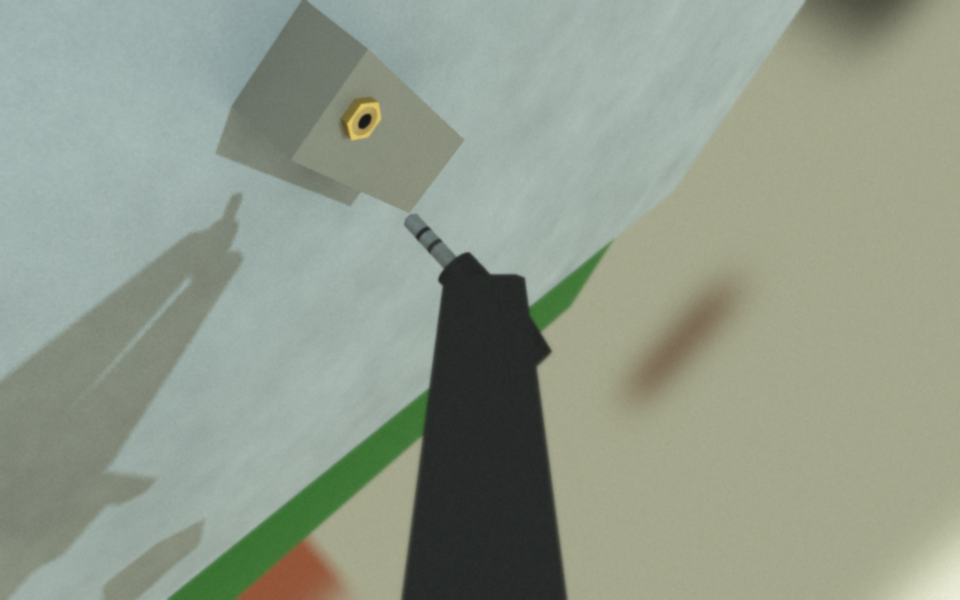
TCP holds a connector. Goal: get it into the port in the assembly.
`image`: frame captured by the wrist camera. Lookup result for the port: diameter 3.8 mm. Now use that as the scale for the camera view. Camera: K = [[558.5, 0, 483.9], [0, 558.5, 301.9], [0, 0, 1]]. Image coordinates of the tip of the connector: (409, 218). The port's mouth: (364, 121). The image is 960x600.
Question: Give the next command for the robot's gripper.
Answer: Tilt the connector's tail end 6° up in the image, pivoting on its tip. Shift the connector 9 mm up in the image. Then guide it straight in.

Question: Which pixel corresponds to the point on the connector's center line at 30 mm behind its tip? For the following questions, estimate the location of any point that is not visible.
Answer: (510, 327)

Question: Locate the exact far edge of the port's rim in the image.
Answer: (368, 125)

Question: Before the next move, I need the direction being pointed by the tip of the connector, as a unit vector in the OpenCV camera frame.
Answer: [-0.66, -0.71, 0.24]

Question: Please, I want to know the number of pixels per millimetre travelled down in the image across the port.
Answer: 4.8

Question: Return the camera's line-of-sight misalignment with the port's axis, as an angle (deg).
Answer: 55°

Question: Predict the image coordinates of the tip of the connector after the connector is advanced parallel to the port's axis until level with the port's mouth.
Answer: (336, 154)
